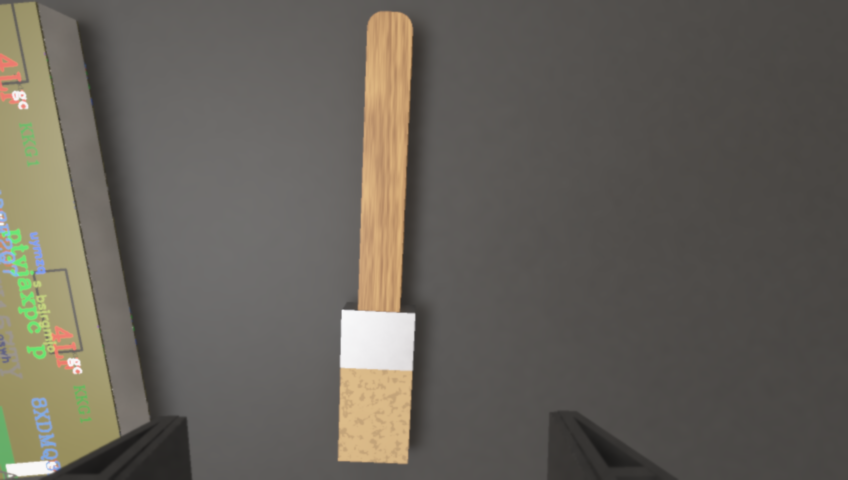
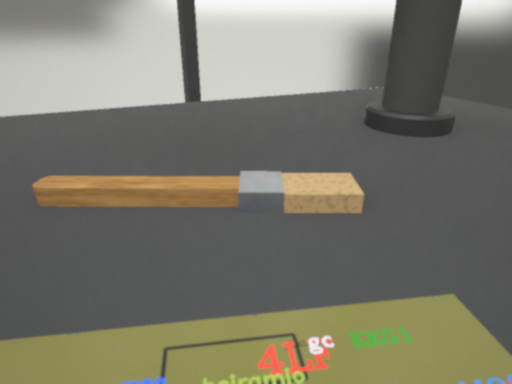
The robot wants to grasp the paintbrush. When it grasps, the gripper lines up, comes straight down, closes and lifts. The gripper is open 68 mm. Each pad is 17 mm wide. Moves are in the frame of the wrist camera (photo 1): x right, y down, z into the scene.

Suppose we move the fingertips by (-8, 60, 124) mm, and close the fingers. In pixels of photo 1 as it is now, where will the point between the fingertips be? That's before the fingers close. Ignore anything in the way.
(385, 455)

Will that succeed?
Yes

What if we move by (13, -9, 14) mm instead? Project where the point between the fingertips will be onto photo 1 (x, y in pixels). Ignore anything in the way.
(436, 381)

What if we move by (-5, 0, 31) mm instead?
(365, 396)

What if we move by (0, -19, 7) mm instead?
(374, 345)
